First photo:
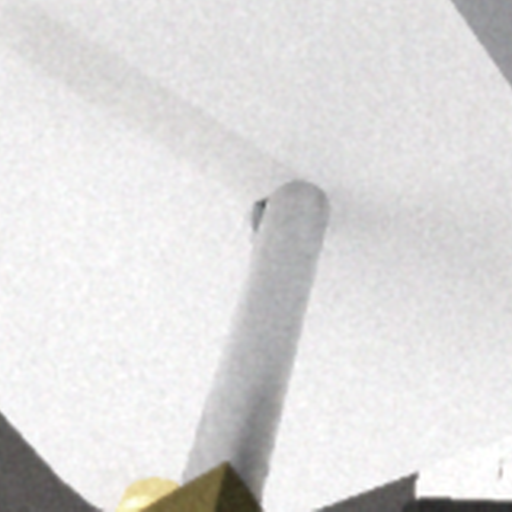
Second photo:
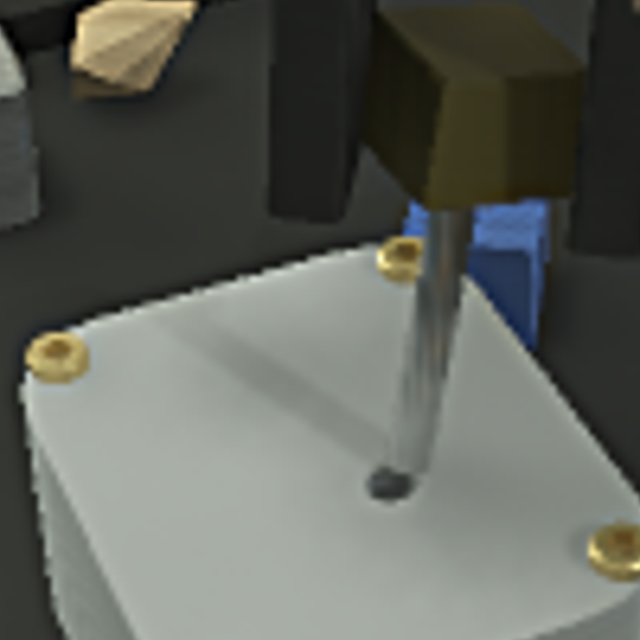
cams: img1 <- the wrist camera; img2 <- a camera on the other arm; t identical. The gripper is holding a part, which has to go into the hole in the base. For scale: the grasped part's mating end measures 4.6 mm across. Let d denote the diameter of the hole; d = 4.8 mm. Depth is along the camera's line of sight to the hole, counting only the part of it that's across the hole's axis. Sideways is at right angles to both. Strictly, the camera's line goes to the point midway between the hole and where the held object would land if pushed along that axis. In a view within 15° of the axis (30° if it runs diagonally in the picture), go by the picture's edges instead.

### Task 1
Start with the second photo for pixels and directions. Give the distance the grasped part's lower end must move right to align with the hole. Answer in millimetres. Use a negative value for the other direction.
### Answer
-1.8
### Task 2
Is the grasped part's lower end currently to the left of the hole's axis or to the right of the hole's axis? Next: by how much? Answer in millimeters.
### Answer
1.8 mm right
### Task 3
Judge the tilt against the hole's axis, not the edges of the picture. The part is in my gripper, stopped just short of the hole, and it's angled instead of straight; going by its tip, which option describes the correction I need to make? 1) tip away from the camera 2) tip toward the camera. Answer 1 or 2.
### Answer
1
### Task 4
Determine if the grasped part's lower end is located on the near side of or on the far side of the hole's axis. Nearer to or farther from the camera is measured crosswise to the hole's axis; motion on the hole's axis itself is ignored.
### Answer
far side
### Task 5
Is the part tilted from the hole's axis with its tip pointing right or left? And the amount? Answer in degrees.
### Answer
9 degrees left
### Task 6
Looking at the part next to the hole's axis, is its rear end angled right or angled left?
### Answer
right
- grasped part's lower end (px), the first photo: (298, 209)
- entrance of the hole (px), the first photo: (281, 227)
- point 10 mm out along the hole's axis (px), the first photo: (233, 346)
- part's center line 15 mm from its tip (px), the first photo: (255, 364)
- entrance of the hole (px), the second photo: (389, 481)
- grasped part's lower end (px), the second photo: (407, 462)
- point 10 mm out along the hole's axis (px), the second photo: (389, 407)
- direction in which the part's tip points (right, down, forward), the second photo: [-0.16, 0.90, 0.41]
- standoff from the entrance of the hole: 0.6 mm
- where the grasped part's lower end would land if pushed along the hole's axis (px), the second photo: (407, 466)
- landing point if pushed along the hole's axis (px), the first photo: (300, 203)
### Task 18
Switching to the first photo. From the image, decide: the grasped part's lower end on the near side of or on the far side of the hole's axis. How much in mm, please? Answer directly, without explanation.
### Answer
2.8 mm to the near side
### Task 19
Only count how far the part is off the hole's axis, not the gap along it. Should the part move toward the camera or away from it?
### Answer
away
